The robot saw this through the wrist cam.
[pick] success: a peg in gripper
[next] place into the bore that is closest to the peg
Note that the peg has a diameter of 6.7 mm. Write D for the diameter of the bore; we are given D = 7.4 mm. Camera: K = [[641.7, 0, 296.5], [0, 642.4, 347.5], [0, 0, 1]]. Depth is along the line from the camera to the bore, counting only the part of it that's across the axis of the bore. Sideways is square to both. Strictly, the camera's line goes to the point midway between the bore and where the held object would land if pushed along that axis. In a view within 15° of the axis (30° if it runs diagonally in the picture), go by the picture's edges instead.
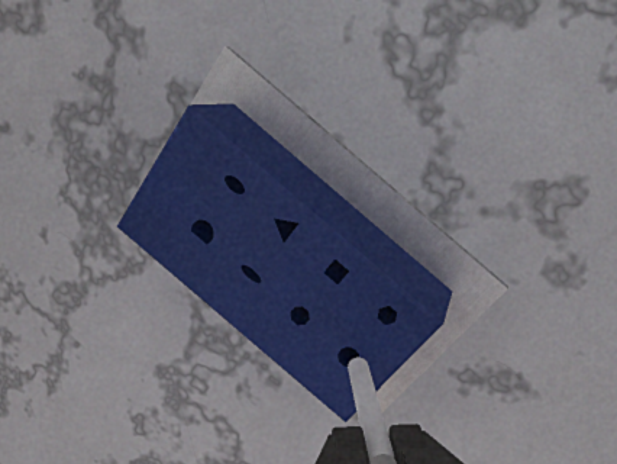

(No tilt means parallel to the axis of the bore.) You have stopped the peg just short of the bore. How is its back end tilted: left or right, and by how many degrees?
Right, 15°

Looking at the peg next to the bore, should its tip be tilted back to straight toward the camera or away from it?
Its tip should be tilted back toward the camera.

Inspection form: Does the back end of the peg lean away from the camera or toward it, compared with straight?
The back end leans 9° toward the camera.

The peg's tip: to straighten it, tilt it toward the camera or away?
Toward, by 9°.

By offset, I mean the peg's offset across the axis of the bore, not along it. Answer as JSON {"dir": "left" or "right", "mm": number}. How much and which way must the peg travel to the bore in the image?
{"dir": "left", "mm": 4.3}

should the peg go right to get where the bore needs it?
no

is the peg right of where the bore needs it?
yes

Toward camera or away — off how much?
3.0 mm toward the camera.

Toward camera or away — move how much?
3.0 mm away from the camera.

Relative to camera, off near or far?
Near
